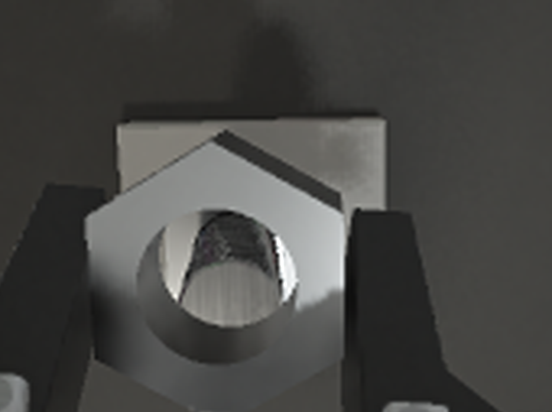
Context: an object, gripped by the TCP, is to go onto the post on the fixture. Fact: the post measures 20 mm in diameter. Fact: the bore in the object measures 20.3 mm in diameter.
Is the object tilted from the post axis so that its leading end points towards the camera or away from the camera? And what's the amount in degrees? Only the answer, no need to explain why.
2 degrees away
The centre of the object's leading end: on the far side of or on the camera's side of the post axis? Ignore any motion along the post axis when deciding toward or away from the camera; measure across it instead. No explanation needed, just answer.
Camera's side
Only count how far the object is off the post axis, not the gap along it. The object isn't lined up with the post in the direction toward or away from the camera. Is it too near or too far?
Too near
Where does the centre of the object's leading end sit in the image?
(229, 258)
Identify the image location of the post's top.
(230, 312)
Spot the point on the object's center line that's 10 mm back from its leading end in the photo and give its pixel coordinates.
(222, 275)
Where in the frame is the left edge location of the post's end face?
(180, 305)
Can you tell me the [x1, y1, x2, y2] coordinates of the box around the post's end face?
[180, 264, 280, 359]
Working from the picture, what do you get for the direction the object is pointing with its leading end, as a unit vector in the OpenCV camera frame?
[0.03, -0.21, 0.98]
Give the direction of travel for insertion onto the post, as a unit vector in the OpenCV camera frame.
[-0.03, -0.24, 0.97]
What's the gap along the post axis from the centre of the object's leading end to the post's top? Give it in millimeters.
31.3 mm
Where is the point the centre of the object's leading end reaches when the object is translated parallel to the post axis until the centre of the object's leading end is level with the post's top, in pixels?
(237, 212)
